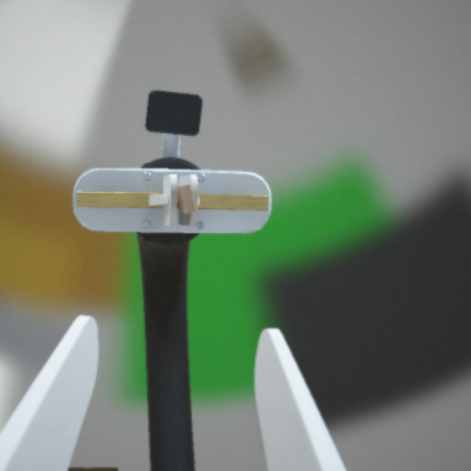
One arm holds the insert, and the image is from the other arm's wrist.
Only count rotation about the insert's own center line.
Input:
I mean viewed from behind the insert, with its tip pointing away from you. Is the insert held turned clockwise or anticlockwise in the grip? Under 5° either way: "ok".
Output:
clockwise
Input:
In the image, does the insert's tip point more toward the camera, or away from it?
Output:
toward
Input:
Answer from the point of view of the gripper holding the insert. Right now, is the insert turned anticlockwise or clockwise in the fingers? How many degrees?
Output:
clockwise, 13°
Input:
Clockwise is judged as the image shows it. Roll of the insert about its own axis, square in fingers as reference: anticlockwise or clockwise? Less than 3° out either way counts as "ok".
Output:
anticlockwise
